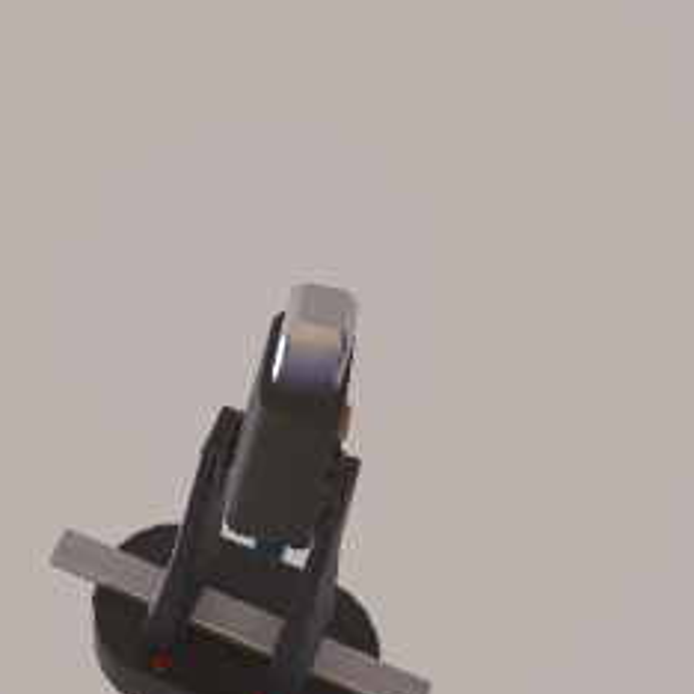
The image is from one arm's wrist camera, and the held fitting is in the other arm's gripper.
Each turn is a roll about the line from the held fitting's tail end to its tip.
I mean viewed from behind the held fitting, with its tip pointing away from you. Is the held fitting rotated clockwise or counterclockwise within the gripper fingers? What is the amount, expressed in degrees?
clockwise, 12.0°
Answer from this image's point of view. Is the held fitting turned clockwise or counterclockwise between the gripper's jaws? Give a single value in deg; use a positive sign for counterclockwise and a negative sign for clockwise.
12.0
